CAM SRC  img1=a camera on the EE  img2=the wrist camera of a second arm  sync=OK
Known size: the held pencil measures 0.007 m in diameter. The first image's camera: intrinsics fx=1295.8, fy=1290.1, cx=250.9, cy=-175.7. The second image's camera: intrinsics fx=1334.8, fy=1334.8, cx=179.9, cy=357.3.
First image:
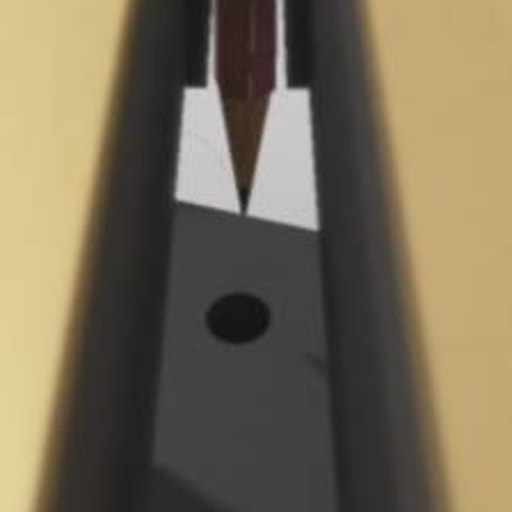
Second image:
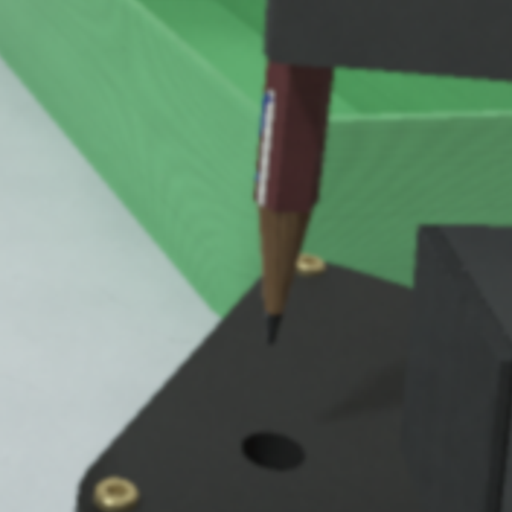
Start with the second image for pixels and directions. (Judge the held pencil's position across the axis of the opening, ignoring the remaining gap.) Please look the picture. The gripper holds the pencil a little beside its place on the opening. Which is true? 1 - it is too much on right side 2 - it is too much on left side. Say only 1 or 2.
2

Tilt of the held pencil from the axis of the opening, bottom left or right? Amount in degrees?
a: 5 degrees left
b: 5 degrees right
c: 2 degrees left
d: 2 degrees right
b

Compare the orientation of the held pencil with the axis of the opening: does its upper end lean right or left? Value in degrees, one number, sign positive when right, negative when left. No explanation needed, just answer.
-5

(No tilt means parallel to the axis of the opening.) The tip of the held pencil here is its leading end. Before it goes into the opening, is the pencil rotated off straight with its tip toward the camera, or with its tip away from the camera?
It's rotated with its tip toward the camera.

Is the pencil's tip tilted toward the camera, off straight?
Yes.

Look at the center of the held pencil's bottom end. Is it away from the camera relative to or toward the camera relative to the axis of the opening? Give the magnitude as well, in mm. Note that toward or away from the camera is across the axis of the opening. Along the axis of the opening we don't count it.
away, 1 mm

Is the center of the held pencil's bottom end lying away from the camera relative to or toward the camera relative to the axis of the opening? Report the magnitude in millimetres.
away, 1 mm
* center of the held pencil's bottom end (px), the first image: x=243, y=212
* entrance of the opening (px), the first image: x=238, y=317
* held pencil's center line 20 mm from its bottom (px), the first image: x=245, y=58
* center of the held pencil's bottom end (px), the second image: x=270, y=343
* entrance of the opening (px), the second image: x=273, y=451
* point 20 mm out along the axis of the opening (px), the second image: x=306, y=299
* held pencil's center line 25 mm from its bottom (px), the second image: x=294, y=125
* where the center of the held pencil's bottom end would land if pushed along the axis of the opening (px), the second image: x=250, y=442
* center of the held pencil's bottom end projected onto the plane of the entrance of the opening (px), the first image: x=247, y=299

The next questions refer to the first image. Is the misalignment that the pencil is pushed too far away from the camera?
Yes
